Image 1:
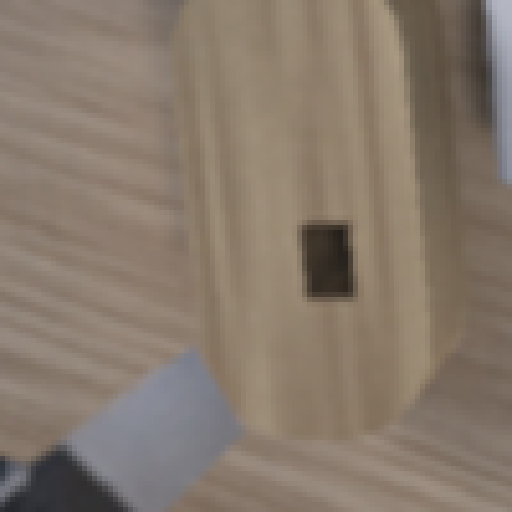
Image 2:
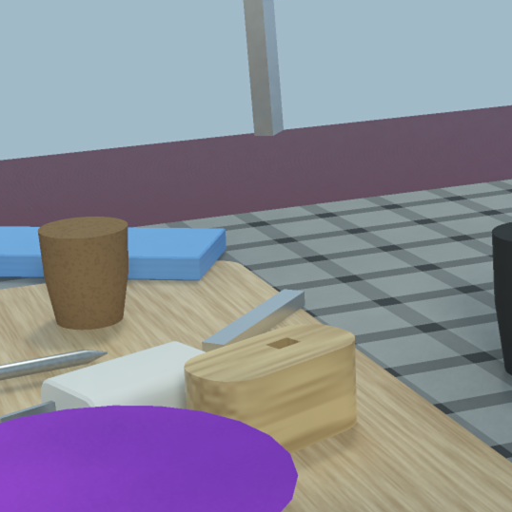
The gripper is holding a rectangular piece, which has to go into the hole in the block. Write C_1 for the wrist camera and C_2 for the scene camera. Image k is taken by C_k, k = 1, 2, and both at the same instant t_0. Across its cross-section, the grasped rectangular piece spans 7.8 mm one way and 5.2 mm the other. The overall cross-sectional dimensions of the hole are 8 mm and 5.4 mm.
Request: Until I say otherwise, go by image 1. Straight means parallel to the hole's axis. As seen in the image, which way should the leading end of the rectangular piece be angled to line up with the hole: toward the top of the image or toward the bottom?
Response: top
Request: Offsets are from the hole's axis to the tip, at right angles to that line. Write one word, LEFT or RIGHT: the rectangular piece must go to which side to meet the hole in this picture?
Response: LEFT
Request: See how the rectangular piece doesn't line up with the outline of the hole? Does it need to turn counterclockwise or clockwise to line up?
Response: clockwise
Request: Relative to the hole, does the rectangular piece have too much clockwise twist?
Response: No.
